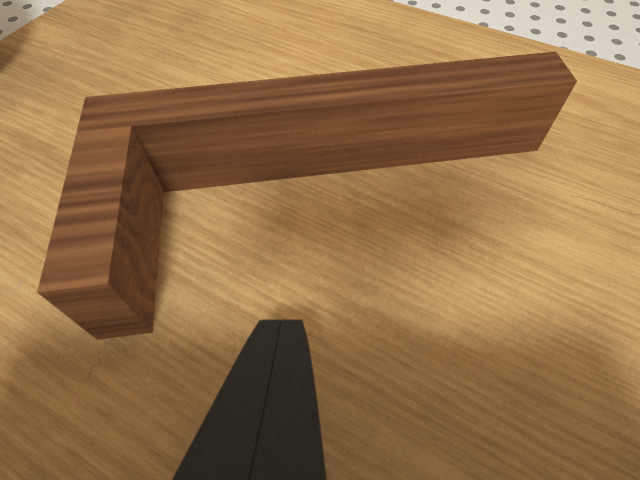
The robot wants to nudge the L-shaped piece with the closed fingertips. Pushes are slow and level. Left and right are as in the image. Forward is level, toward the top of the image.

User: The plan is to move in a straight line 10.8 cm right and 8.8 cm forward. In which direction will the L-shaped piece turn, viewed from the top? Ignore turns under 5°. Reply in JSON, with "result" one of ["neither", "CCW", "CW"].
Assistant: {"result": "neither"}

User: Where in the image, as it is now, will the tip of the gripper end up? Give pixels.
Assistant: [606, 88]
